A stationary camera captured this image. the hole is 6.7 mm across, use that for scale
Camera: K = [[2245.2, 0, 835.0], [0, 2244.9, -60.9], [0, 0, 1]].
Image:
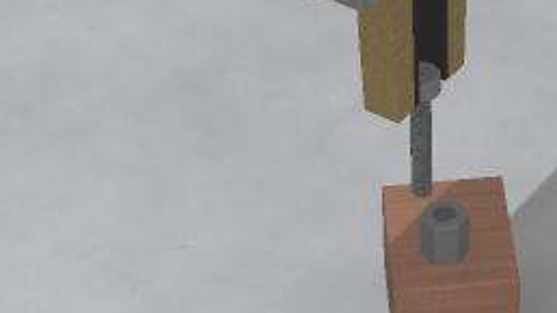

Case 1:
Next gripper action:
Shift the gripped bolt 6.1 mm right and 5.2 mm to the near side. Then guide it straight in.
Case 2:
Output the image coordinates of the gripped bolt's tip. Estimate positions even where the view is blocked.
[422, 191]
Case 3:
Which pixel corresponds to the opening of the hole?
[444, 213]
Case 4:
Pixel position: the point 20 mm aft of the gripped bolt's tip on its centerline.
[421, 137]
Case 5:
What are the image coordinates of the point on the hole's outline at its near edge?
[444, 221]
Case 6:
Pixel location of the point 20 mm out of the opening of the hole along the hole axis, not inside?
[443, 160]
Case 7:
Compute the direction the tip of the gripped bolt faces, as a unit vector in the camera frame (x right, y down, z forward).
[-0.09, 0.82, 0.57]
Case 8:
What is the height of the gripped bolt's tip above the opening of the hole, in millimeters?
4.0
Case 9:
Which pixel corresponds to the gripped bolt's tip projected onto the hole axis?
[444, 203]
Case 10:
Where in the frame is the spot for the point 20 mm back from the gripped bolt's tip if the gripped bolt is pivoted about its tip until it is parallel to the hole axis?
[421, 137]
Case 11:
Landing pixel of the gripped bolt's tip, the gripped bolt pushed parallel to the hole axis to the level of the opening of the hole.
[422, 202]
